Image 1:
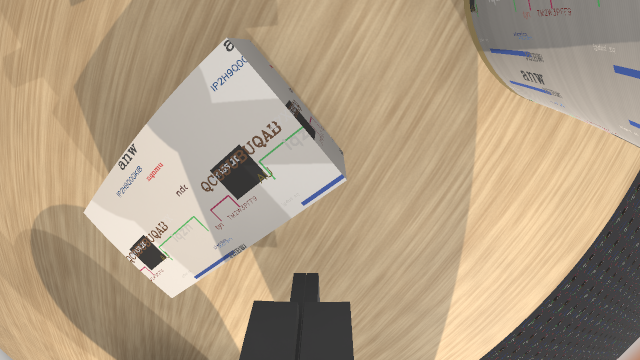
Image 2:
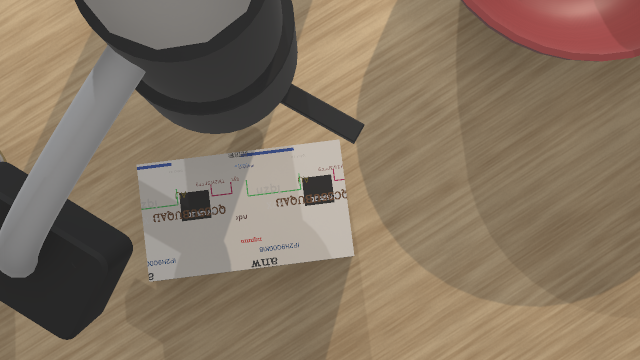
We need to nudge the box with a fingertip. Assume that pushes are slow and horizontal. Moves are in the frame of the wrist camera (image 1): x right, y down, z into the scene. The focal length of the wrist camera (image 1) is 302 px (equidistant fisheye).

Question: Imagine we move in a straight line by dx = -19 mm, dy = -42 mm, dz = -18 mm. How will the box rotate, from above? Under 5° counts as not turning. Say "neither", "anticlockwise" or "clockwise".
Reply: anticlockwise

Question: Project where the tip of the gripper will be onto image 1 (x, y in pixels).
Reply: (248, 195)

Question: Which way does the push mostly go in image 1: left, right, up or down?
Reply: up

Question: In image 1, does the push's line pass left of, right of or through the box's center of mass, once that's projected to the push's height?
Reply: Right of it

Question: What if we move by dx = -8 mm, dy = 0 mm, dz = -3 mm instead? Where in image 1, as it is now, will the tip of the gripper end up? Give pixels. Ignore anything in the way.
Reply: (287, 293)

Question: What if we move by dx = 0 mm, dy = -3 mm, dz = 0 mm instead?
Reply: (307, 285)

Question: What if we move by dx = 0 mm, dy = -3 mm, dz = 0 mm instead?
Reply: (307, 285)
